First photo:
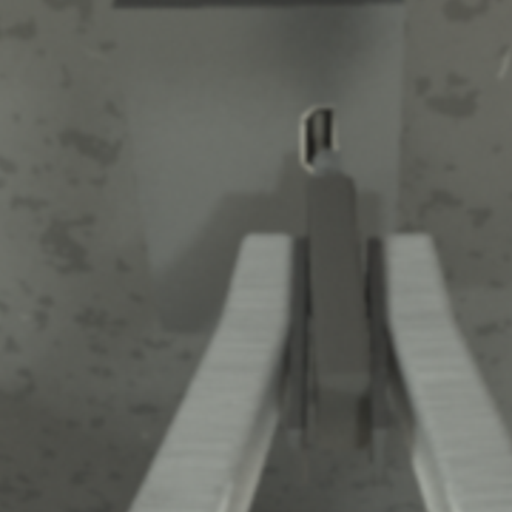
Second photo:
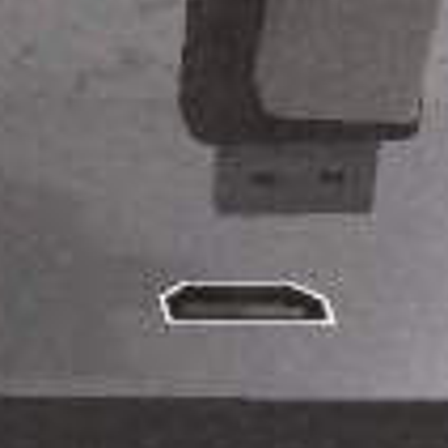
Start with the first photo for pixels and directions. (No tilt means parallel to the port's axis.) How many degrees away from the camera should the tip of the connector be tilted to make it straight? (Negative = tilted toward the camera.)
2°
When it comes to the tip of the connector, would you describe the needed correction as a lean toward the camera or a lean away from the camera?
Away
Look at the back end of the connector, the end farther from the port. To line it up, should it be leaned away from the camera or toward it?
Toward it
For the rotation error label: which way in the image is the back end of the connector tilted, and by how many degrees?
Right, 2°
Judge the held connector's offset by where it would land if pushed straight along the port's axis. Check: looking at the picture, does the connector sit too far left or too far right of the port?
Too far right
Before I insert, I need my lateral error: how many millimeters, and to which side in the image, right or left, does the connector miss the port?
1.2 mm, right
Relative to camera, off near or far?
Near
